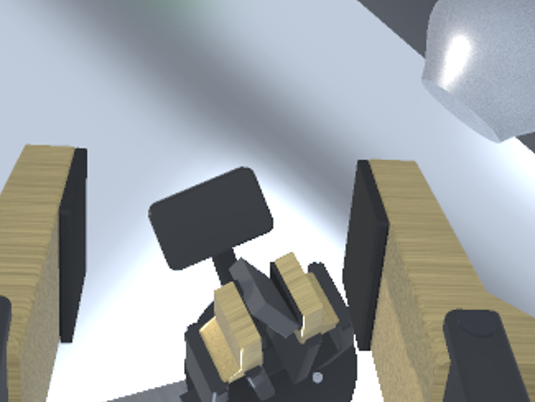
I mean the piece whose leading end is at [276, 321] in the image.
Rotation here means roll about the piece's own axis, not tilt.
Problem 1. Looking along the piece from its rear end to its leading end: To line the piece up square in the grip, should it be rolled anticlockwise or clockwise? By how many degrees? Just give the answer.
25° anticlockwise
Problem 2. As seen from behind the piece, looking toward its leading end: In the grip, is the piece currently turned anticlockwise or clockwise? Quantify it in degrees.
25° clockwise
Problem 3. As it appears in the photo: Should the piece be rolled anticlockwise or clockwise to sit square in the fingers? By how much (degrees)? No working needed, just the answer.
25° clockwise
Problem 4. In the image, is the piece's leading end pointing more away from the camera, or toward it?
Toward
